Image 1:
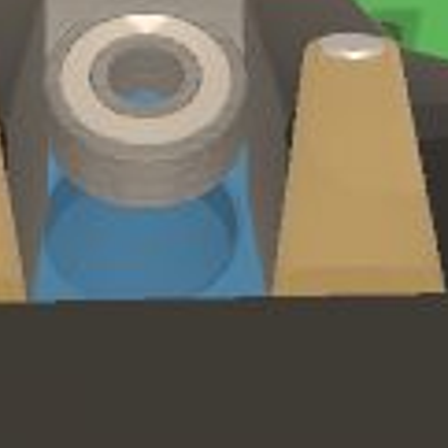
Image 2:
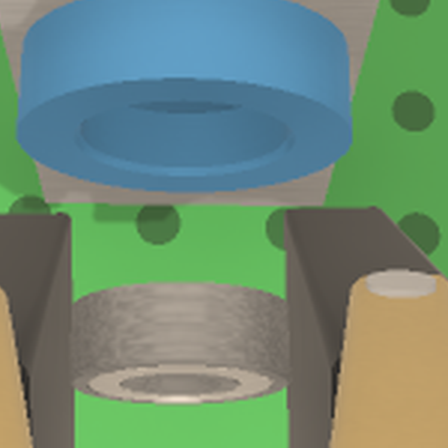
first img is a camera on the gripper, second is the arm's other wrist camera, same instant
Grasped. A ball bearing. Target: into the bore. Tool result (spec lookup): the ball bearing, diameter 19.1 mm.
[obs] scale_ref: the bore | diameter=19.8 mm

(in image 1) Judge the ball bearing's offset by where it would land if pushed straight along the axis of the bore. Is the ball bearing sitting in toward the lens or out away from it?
in
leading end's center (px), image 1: (145, 123)
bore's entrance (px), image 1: (140, 215)
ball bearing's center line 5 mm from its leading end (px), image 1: (145, 85)
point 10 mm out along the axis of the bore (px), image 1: (142, 147)
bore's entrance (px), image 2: (184, 140)
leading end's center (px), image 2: (179, 308)
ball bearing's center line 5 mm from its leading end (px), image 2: (180, 367)
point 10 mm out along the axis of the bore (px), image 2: (183, 245)
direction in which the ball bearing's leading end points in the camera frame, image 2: [0.00, -0.86, 0.50]
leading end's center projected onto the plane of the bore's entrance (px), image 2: (181, 131)
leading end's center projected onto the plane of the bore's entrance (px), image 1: (142, 237)
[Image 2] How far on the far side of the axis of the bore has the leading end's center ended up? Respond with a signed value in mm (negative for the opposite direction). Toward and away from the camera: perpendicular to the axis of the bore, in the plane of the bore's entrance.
-2.6
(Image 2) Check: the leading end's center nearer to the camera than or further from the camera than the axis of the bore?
nearer
